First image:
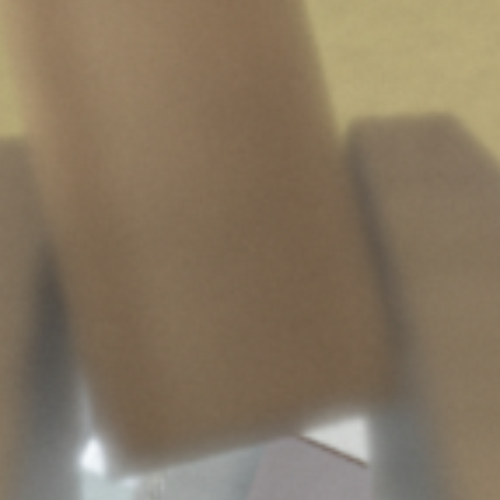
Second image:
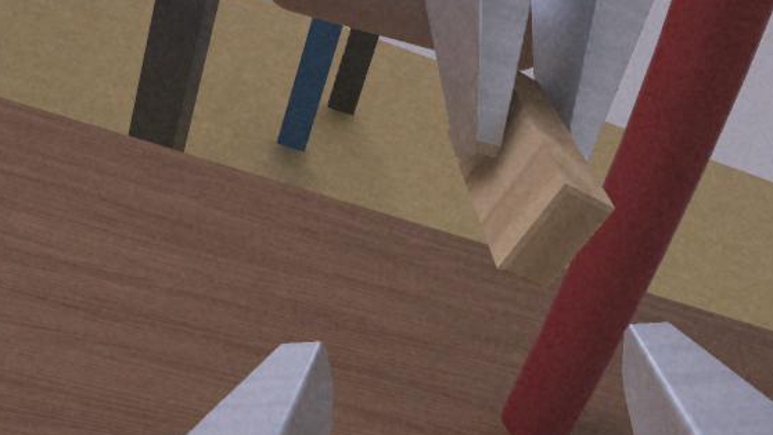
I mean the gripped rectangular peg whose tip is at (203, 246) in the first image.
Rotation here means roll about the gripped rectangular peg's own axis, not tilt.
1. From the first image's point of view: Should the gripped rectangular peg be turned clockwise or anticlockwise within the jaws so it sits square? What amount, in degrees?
10.9 degrees clockwise

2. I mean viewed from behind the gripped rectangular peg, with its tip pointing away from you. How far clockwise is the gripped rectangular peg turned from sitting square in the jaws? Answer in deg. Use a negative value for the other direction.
-10.9

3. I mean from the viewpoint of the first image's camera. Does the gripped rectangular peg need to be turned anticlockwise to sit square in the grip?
no

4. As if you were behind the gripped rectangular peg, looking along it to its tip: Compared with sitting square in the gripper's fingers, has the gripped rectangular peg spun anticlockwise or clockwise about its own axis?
anticlockwise
